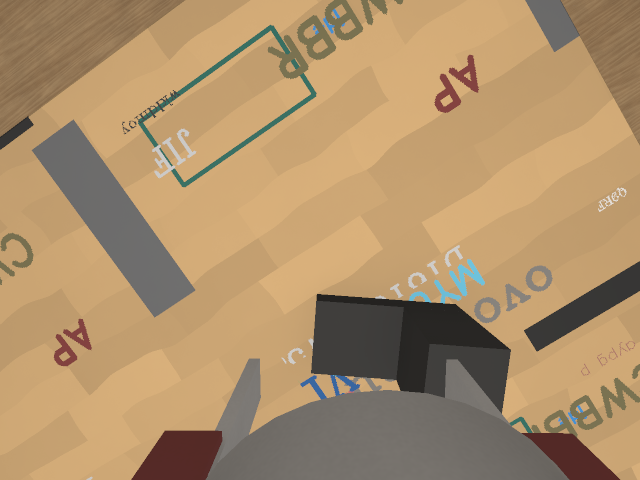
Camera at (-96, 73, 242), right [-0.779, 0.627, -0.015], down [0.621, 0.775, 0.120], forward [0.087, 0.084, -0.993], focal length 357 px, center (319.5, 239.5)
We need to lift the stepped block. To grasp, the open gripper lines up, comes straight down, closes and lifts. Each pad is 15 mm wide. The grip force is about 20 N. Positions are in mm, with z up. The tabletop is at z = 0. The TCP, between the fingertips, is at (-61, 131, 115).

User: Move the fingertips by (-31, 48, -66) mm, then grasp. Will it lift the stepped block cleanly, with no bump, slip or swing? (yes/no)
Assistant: yes
